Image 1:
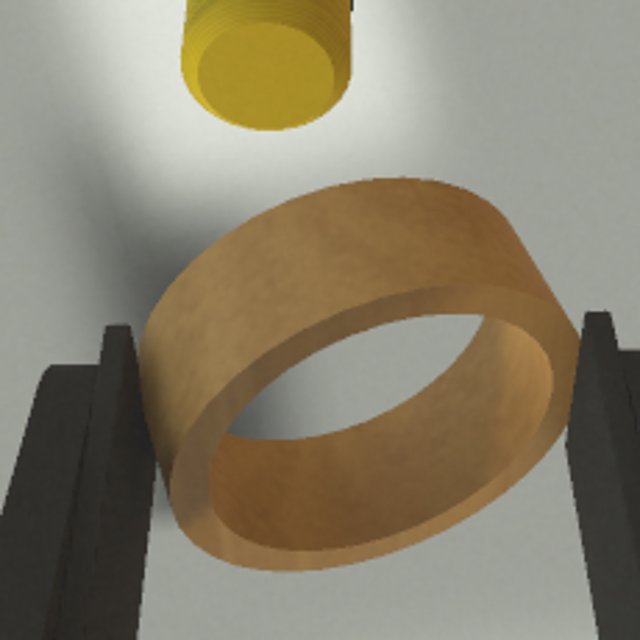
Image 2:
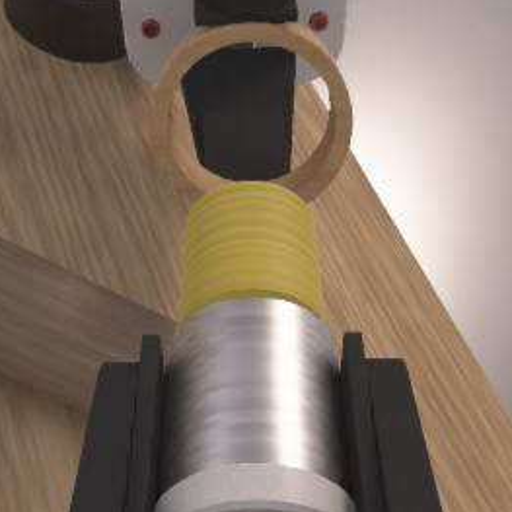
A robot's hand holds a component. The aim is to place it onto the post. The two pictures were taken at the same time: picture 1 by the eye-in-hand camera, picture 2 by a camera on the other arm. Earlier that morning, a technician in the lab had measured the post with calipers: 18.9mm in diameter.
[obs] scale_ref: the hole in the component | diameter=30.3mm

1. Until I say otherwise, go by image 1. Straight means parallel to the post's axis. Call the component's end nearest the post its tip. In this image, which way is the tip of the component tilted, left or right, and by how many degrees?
Left, 18 degrees
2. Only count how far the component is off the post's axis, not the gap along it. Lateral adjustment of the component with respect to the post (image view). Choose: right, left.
Left
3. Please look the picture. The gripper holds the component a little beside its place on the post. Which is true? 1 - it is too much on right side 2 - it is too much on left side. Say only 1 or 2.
1
